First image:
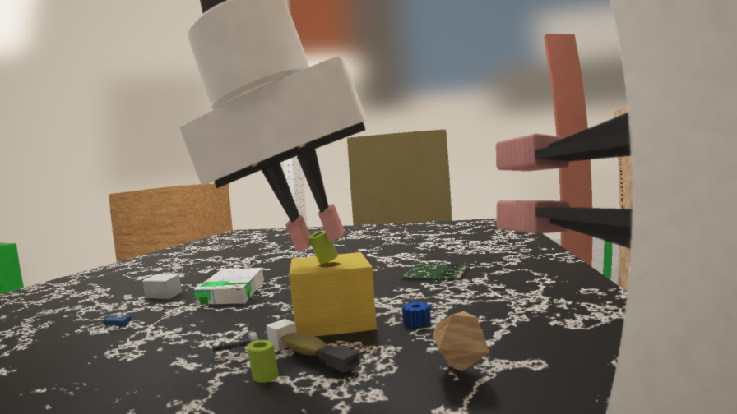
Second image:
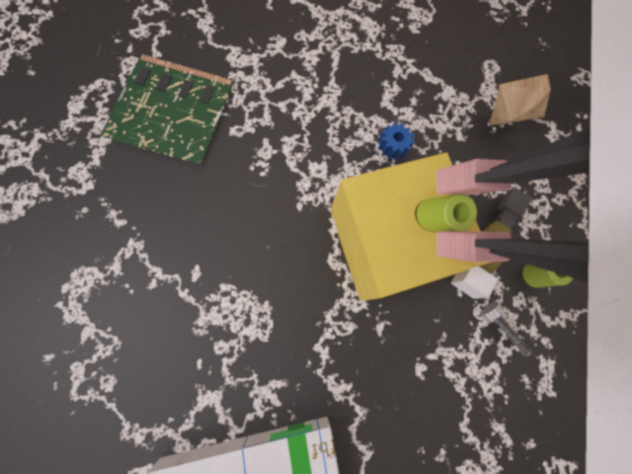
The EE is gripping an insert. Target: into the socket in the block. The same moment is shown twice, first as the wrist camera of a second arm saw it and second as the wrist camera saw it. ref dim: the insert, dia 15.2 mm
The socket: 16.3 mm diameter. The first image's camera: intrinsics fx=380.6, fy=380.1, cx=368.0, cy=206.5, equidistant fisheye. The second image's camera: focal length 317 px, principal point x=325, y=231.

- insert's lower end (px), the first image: x=328, y=258
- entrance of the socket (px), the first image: x=329, y=264
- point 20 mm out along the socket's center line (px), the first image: x=327, y=237
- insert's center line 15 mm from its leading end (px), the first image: x=320, y=240
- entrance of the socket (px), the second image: x=431, y=215
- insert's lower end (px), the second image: x=431, y=214
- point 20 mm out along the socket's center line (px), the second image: x=451, y=200
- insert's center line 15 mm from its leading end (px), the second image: x=452, y=213
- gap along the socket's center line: 4.0 mm
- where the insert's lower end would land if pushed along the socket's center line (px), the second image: x=427, y=216
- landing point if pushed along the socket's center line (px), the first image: x=328, y=264

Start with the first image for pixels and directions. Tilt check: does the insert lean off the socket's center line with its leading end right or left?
right

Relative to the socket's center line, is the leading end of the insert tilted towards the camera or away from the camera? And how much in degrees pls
7° away

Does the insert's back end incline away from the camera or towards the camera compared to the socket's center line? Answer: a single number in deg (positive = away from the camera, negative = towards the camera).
-7

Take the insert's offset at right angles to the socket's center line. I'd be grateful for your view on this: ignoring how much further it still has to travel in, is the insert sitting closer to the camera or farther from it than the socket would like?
farther

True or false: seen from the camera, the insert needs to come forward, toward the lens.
True
